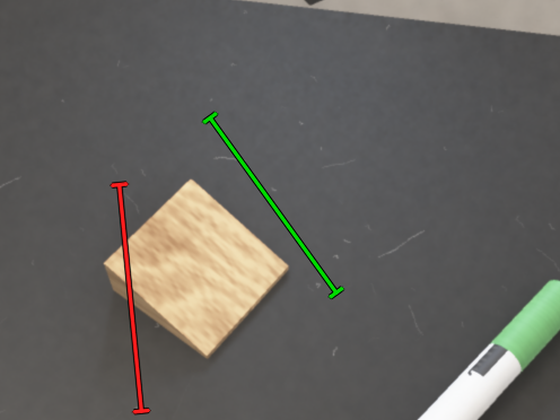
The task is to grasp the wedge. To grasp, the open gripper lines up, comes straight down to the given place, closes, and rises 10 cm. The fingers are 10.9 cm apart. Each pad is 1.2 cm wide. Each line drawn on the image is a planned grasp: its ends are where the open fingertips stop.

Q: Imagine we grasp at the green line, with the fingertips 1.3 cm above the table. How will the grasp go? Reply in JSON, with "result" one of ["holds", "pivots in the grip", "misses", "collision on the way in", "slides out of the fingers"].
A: {"result": "misses"}
